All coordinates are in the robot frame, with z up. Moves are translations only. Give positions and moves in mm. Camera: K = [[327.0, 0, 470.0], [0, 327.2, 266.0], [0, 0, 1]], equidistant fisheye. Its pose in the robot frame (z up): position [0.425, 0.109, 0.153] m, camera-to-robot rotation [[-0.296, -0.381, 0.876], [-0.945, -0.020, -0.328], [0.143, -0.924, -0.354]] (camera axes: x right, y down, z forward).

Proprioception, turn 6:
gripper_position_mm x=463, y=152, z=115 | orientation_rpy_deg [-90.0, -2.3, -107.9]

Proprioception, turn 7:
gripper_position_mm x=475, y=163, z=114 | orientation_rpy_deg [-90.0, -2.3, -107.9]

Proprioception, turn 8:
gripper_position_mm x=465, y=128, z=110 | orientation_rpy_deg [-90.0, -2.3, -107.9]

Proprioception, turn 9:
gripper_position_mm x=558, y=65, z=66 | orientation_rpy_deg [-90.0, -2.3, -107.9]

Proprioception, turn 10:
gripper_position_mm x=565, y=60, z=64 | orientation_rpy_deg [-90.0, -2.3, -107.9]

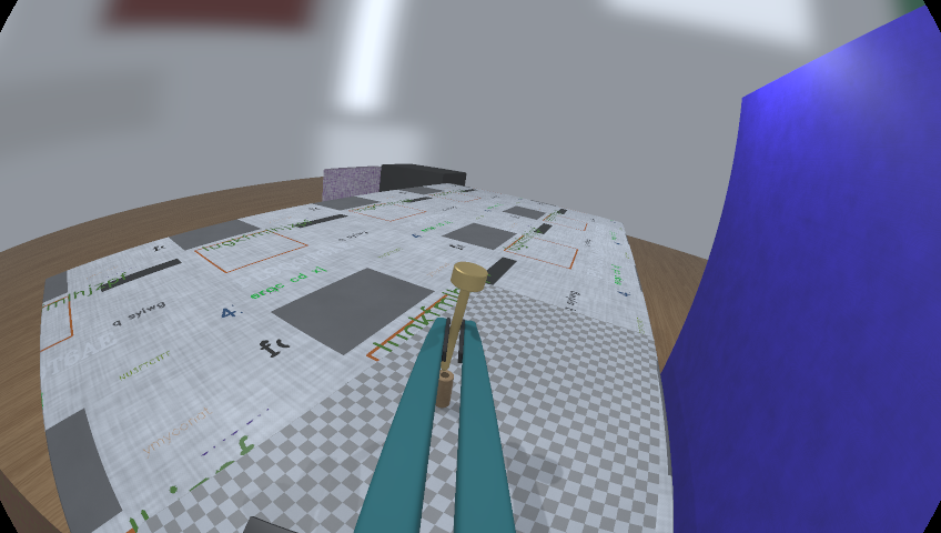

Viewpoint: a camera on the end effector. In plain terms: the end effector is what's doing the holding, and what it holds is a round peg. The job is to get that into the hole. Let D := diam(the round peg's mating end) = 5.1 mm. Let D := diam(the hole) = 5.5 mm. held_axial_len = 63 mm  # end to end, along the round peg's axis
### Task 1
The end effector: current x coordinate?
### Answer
565 mm
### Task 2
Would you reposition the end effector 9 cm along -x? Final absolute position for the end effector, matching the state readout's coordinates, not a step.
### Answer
x=475, y=60, z=64
